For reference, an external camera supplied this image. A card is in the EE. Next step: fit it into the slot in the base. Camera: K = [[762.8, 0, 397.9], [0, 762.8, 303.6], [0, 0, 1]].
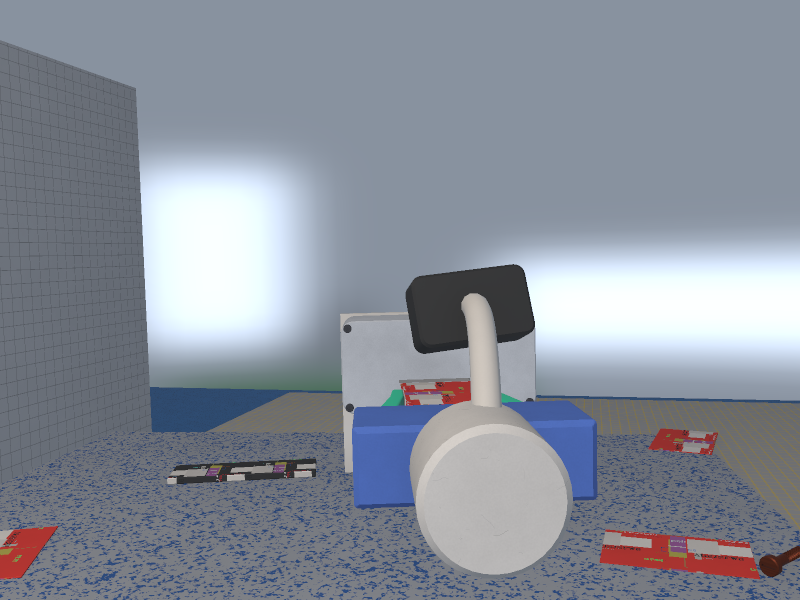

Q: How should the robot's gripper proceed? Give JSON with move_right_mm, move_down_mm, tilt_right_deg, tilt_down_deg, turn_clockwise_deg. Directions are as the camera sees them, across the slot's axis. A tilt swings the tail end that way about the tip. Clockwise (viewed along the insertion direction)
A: {"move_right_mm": 0.0, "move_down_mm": 0.0, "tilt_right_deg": 0, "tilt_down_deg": 0, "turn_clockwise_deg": 0}

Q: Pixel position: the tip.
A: (435,382)

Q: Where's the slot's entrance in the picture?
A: (434,380)

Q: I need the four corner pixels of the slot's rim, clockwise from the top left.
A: (398,380), (470,377), (470,380), (398,383)

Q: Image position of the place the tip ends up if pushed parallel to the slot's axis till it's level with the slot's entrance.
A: (434,380)

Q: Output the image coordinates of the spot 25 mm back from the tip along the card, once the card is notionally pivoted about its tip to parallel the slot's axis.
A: (438,388)
